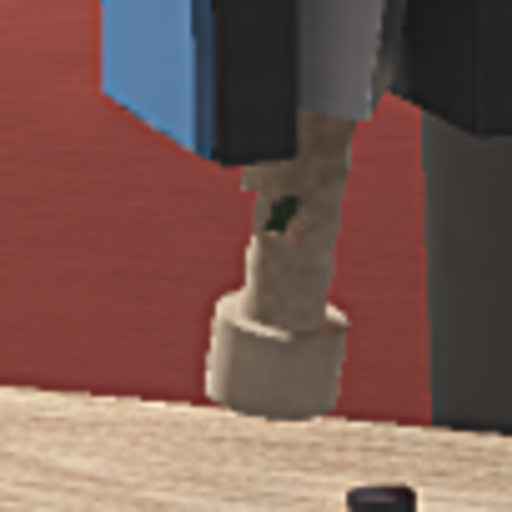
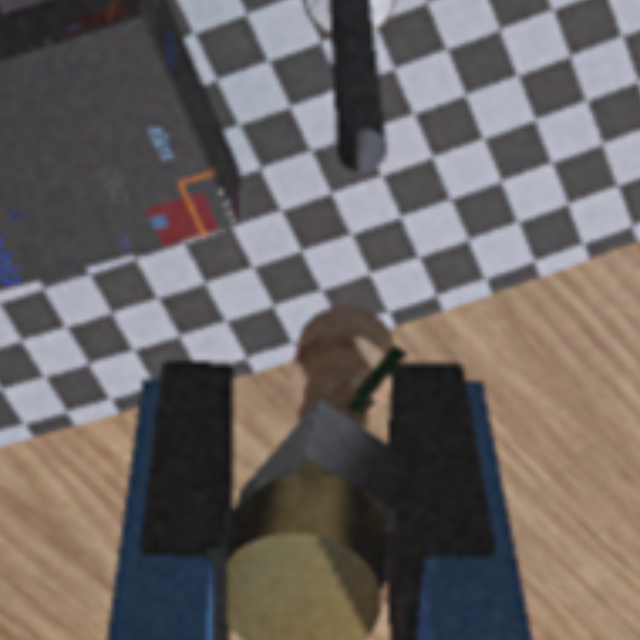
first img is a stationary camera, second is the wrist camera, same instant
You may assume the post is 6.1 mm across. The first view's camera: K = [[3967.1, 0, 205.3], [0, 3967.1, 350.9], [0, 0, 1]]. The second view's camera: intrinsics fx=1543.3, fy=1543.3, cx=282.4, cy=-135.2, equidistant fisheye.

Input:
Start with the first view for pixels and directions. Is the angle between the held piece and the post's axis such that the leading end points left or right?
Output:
left

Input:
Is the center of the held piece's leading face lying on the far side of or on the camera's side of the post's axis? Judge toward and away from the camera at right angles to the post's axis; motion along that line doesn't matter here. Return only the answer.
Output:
far side

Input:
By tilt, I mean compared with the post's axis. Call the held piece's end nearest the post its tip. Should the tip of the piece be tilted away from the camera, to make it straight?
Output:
No

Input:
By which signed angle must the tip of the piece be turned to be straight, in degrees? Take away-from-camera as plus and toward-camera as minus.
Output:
-7°

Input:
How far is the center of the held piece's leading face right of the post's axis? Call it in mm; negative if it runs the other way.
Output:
-10.0
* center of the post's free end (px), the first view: (381, 492)
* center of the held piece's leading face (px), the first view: (269, 397)
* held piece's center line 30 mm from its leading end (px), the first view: (315, 99)
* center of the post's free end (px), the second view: (361, 150)
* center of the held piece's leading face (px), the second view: (346, 347)
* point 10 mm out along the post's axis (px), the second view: (365, 194)
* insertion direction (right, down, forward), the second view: [0.00, -0.35, 0.94]
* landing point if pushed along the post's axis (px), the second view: (346, 336)
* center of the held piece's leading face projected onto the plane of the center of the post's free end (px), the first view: (270, 422)

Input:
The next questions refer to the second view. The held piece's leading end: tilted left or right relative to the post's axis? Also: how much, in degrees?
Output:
right, 6°

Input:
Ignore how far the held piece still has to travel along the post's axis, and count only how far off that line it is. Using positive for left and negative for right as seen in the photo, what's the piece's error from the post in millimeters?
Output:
+3.4 mm

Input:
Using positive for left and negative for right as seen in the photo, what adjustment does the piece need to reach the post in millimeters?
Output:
-3.4 mm
